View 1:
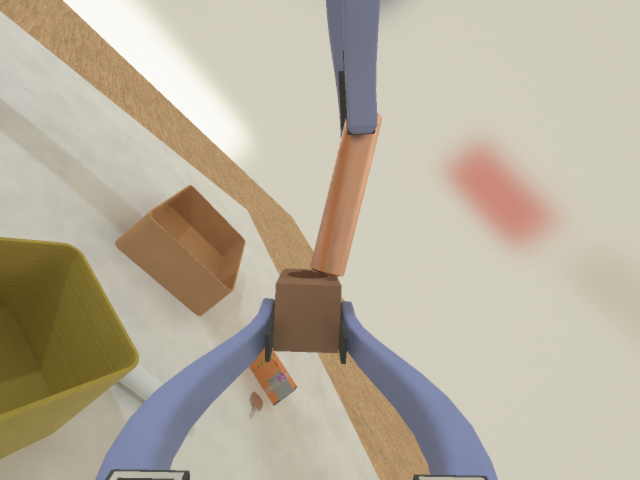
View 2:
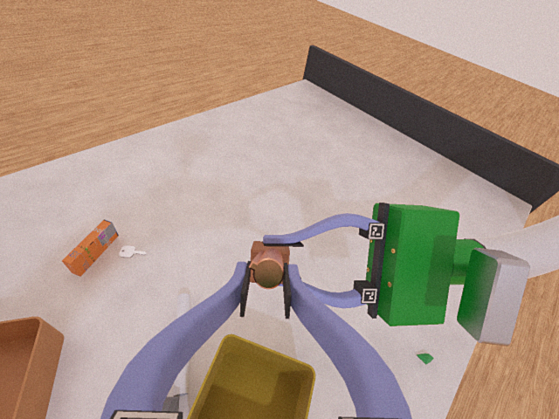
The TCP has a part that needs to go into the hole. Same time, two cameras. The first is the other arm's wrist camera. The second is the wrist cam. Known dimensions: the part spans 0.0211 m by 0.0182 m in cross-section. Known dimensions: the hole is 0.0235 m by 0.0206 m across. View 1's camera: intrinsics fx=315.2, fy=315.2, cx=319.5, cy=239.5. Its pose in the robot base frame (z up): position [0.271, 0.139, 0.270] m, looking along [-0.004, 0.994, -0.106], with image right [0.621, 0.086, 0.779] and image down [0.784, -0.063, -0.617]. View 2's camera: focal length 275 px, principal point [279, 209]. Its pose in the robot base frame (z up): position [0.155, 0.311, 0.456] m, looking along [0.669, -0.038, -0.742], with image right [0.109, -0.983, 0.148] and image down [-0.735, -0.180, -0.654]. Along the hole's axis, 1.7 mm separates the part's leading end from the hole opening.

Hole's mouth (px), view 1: [307, 274]
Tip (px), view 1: [326, 272]
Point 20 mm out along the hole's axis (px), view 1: [308, 236]
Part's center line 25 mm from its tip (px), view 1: [338, 225]
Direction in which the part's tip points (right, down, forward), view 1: [-0.23, 0.97, 0.03]
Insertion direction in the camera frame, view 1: [-0.05, 1.00, 0.07]
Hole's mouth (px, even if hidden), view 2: [271, 268]
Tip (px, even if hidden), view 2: [272, 258]
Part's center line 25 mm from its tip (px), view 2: [271, 261]
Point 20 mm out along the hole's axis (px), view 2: [271, 277]
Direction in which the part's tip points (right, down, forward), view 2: [0.00, 0.07, 1.00]
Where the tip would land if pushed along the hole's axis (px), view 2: [272, 257]
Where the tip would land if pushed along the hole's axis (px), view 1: [326, 275]
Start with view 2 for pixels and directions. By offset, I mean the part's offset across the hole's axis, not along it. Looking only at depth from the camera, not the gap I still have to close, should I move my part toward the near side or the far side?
Toward the far side.
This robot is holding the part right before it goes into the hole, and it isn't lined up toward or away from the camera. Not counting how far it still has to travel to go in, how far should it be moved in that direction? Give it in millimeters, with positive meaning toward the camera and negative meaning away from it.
-10.2 mm
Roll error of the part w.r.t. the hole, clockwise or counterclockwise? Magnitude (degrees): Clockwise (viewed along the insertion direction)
24 degrees clockwise
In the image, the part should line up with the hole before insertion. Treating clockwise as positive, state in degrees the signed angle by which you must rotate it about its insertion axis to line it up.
-24°
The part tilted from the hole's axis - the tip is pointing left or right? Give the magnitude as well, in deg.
1 degree right
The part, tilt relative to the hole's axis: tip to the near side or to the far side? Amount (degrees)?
11 degrees to the far side
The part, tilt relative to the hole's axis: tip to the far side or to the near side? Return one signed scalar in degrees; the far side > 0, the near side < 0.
11
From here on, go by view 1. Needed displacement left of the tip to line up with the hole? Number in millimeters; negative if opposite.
10.2
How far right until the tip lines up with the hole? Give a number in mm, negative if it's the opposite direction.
-10.2
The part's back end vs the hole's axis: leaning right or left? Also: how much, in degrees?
11 degrees right
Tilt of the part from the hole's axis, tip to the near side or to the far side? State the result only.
Near side
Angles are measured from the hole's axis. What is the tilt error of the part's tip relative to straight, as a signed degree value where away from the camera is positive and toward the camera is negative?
-2°
